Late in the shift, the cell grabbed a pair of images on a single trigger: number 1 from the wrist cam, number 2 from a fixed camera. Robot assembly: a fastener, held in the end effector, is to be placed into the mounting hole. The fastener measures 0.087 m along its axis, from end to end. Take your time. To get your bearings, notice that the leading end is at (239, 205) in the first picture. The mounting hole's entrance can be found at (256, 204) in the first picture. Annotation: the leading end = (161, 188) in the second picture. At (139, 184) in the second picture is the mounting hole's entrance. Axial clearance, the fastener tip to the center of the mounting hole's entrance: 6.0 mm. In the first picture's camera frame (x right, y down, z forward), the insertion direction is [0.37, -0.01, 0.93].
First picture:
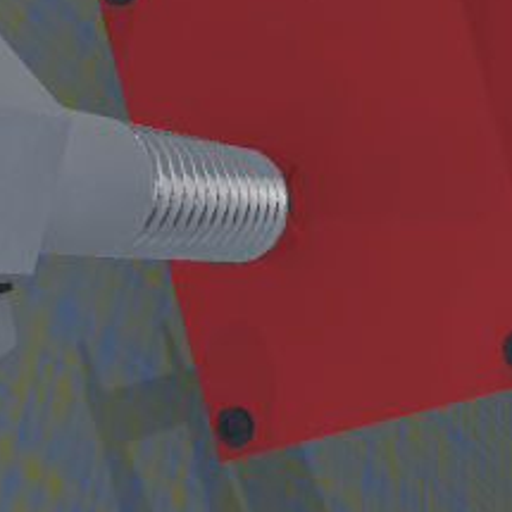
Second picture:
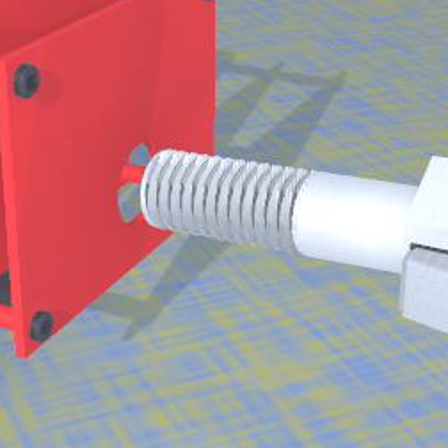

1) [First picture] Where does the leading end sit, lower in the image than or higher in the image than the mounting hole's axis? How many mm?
0.0 mm
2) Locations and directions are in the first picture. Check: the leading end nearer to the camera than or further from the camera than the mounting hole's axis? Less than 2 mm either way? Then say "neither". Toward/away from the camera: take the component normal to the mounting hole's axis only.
neither
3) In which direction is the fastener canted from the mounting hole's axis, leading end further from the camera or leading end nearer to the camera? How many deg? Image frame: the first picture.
3.5° further
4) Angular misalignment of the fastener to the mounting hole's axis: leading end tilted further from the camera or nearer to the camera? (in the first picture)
Further
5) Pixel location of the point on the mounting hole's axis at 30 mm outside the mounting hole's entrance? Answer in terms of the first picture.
(153, 212)
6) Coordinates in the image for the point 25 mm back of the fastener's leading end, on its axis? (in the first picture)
(157, 194)
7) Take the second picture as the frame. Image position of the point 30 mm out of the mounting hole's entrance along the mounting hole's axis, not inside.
(252, 207)
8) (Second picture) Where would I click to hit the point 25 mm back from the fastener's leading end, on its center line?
(251, 203)
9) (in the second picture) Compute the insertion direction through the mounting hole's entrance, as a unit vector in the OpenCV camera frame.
[-0.92, -0.19, 0.35]
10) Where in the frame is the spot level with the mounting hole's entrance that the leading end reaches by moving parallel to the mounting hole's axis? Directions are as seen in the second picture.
(139, 183)
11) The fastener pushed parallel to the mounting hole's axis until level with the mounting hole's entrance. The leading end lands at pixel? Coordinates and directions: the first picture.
(257, 203)
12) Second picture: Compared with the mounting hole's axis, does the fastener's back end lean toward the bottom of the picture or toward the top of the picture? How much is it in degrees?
1.8° up
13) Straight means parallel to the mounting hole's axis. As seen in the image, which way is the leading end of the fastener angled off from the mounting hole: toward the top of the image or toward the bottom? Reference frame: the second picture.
bottom
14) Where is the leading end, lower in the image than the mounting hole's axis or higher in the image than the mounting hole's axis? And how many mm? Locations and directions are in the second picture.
0.1 mm higher
